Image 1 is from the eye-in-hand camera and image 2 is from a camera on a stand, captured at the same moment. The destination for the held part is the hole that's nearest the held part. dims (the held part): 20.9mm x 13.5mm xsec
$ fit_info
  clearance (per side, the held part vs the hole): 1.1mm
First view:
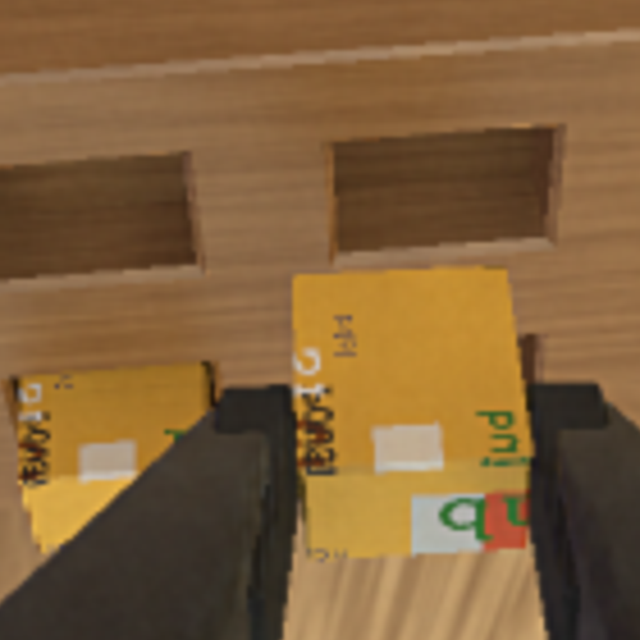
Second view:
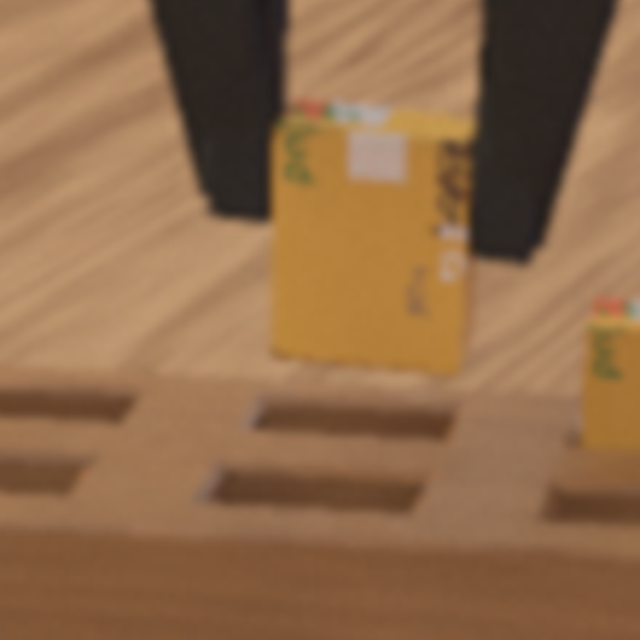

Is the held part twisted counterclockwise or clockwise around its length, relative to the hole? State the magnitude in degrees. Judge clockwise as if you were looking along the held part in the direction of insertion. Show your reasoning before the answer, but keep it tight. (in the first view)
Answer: Across its leading end, its midline runs from (302, 320) to (497, 310)
Matched to the hole, that would run from (301, 319) to (497, 310)
So it's rolled about 0°
So: 0°
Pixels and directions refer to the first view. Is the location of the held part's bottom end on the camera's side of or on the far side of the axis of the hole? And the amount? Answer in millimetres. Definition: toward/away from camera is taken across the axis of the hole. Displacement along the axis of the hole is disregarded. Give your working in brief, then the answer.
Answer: The first view: leading end at (399, 315), hole at (444, 197)
The second view: leading end at (371, 353), hole at (314, 487)
Let g be the gap along the axis, d the offset away from the first view's camera, and s the offset to the right in the first view
s ≈ -6.6 mm
In the first view it looks 10.7 mm out along the axis: 0.67 g + 0.74 d + 0.02 s = 10.7
In the second view it looks 14.8 mm out along the axis: 0.96 g + 0.27 d + 0.01 s = 14.8
Solving: g = 15.3 mm, d = 0.8 mm
So: Far side, 0.8 mm
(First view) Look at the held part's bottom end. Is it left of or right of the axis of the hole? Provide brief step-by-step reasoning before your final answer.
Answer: Leading end at (399, 315), hole at (444, 197)
Gap along the axis ≈ 15.2 mm
Pushed straight in, it lands at (384, 213)
Its miss has a component of 61.7 px left
Scale that way ≈ 9.39 px/mm
Offset = 61.7 / 9.39 = 6.6 mm
So: Left
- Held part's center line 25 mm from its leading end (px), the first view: (416, 507)
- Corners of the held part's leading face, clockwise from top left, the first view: (298, 275), (499, 265), (495, 352), (305, 362)
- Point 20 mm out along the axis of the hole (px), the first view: (469, 333)
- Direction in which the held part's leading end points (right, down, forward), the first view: [-0.07, -0.77, 0.63]
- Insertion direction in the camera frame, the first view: [-0.12, -0.78, 0.61]
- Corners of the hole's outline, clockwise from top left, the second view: (223, 463), (425, 474), (407, 512), (199, 501)
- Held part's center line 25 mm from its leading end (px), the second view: (380, 126)
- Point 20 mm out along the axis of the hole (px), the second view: (311, 310)
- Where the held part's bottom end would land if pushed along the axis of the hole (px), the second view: (373, 486)
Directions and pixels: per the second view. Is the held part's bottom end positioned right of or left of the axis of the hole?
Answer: Right
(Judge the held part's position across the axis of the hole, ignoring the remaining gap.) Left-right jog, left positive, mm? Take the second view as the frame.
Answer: 6.6 mm
